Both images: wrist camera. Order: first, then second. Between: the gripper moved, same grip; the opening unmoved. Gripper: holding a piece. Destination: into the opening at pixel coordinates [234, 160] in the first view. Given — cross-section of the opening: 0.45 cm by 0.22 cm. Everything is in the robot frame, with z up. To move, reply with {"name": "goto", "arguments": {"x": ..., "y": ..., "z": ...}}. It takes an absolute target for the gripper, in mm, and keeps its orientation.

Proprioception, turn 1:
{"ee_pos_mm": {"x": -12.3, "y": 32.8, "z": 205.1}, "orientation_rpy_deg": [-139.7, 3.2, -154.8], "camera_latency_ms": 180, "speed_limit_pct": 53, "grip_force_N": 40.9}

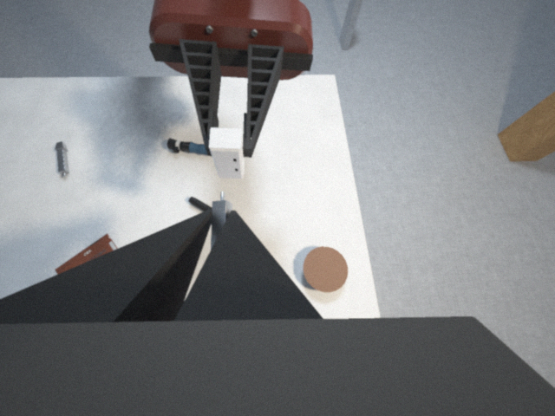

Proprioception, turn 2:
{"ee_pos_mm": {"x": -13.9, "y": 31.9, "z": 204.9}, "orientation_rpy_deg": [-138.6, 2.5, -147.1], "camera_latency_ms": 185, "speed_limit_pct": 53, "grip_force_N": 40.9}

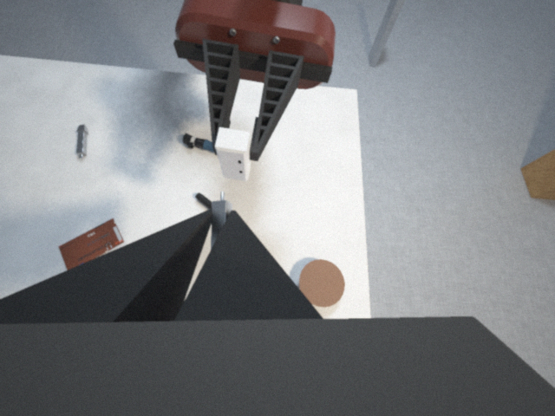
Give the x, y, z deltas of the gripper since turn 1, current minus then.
{"x": -1.6, "y": -0.9, "z": -0.2}
